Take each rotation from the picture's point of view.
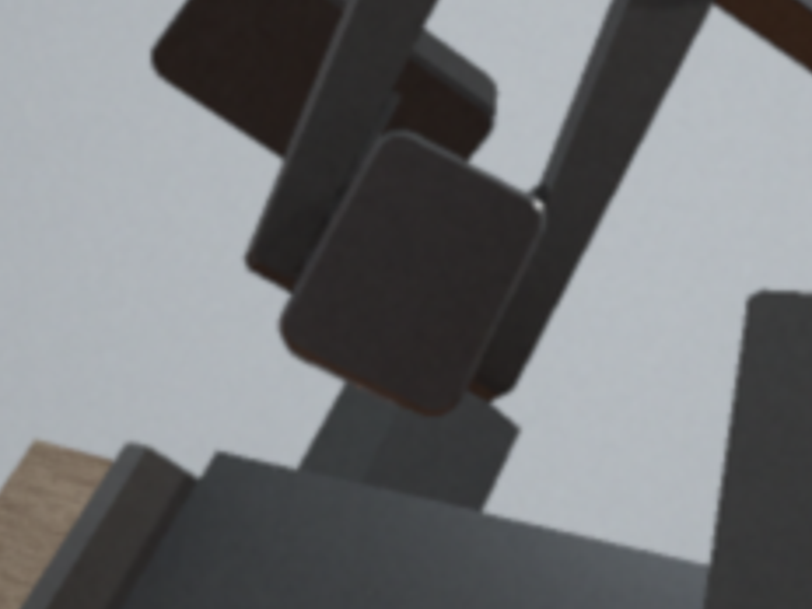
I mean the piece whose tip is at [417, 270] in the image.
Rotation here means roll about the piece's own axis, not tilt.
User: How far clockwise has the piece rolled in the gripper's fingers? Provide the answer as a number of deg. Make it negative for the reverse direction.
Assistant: -2
